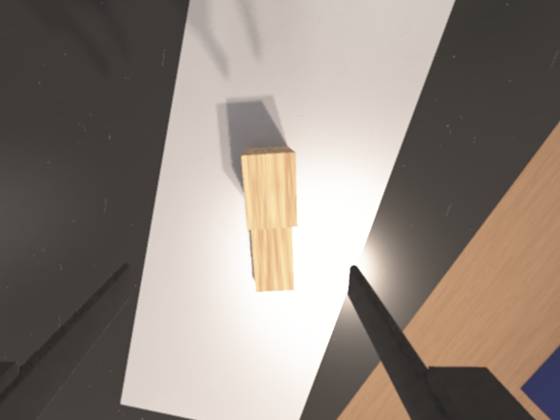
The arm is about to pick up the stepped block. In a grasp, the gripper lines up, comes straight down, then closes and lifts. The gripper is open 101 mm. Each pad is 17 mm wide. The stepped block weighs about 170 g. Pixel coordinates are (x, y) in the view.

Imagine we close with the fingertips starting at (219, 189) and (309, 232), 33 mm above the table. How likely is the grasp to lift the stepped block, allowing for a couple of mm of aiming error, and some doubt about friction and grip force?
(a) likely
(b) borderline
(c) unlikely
c
